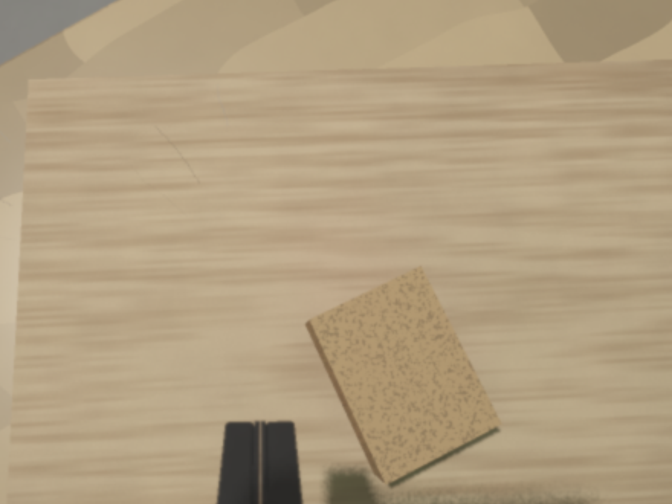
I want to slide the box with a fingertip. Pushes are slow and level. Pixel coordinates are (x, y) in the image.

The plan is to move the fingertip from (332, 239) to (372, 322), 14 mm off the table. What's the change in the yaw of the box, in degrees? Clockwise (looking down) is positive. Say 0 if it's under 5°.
0
